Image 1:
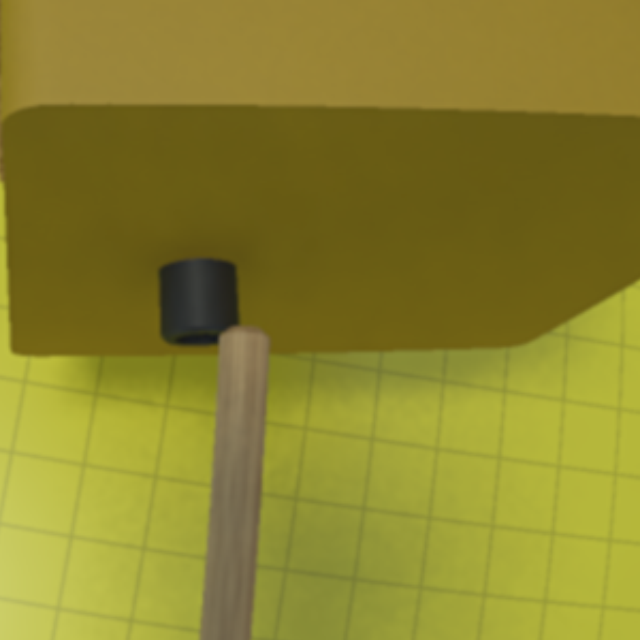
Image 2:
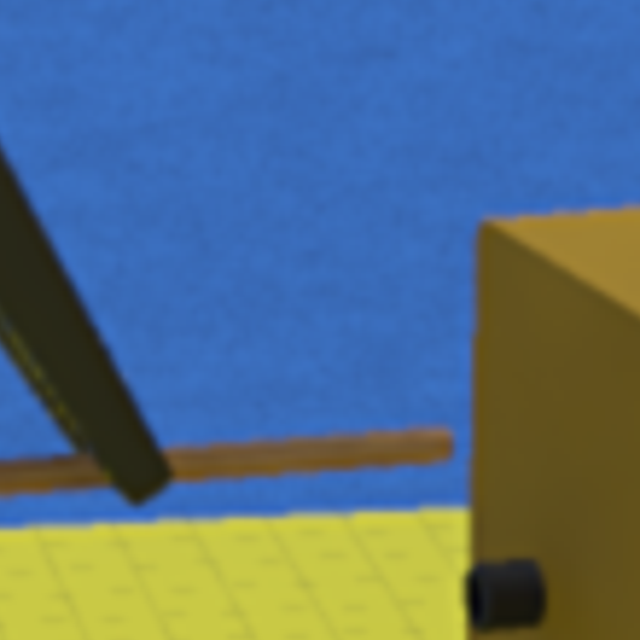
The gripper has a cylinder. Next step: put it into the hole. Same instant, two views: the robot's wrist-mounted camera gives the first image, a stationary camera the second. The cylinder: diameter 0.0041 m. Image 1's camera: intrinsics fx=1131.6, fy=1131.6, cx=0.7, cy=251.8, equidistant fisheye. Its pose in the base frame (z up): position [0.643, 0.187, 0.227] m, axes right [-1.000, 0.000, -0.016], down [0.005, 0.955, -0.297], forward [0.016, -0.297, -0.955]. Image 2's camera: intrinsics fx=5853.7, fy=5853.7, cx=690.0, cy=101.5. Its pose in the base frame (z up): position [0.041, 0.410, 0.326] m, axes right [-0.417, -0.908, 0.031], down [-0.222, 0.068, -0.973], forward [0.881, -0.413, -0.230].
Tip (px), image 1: (245, 330)
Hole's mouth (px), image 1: (200, 339)
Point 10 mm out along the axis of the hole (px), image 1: (204, 438)
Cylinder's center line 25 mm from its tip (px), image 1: (225, 633)
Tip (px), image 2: (451, 444)
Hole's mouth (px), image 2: (474, 599)
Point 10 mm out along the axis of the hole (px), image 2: (392, 608)
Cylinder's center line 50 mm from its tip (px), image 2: (14, 477)
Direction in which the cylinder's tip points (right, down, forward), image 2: [0.95, -0.05, 0.32]
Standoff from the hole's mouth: 3.6 mm
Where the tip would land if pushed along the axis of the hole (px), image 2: (480, 441)
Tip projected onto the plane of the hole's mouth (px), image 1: (242, 288)

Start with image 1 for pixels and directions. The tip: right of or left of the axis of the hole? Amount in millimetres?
Right, 4.1 mm

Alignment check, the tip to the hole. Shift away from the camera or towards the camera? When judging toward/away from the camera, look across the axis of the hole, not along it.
Away
